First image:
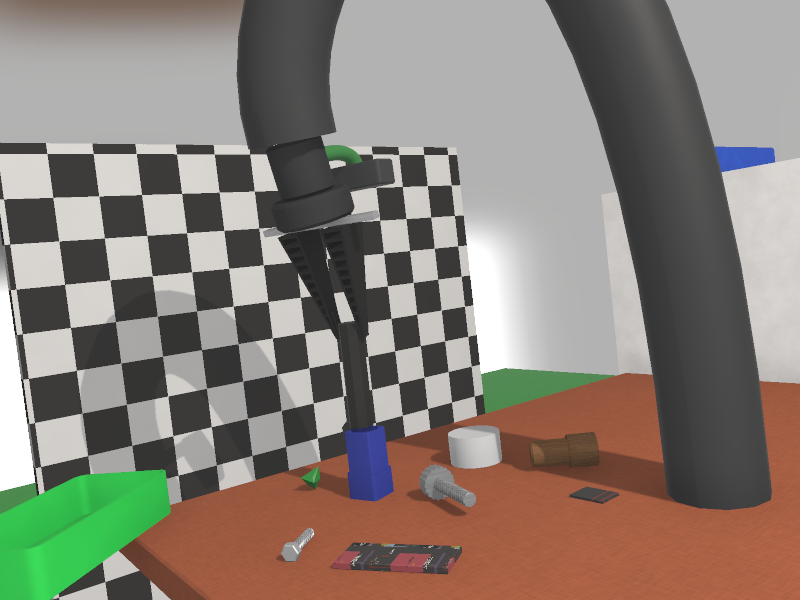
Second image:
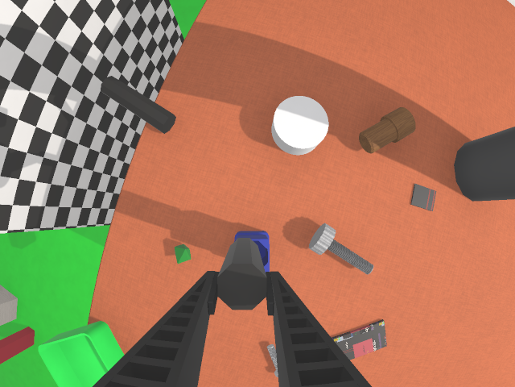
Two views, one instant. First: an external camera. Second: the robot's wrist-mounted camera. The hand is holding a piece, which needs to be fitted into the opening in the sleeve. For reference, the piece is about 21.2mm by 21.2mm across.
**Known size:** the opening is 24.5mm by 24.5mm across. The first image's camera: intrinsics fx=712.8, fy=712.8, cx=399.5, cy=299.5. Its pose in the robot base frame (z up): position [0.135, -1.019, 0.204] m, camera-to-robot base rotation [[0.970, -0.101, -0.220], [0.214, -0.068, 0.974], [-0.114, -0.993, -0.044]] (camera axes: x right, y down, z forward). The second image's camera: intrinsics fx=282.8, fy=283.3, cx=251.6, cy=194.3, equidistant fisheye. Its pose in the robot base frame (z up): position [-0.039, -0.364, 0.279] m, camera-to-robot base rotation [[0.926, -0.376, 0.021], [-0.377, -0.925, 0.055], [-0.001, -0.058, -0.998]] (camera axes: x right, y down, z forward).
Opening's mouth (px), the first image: (364,429)
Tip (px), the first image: (361,425)
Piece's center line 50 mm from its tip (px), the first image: (355,372)
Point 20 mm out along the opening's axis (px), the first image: (362,407)
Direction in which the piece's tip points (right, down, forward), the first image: [0.11, 0.99, 0.07]
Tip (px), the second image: (244,251)
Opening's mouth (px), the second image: (252,256)
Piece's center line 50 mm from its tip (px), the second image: (243,265)
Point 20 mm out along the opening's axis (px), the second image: (252,260)
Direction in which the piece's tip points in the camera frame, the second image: [-0.02, 0.04, 1.00]
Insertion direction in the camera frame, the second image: [0.00, 0.06, 1.00]
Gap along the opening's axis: 2.1 mm
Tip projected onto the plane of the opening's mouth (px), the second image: (244,251)
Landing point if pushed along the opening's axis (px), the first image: (362,427)
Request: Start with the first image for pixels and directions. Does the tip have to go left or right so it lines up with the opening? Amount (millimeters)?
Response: Right, 2.2 mm
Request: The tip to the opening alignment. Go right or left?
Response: Right
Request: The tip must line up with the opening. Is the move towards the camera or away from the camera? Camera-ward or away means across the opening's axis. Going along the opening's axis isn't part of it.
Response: Towards
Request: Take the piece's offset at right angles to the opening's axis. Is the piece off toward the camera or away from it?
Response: away
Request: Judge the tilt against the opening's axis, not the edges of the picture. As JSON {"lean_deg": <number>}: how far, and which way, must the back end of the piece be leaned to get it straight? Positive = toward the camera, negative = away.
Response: {"lean_deg": -2}
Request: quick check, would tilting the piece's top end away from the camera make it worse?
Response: no
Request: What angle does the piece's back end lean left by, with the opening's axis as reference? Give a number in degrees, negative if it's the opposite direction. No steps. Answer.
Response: 0
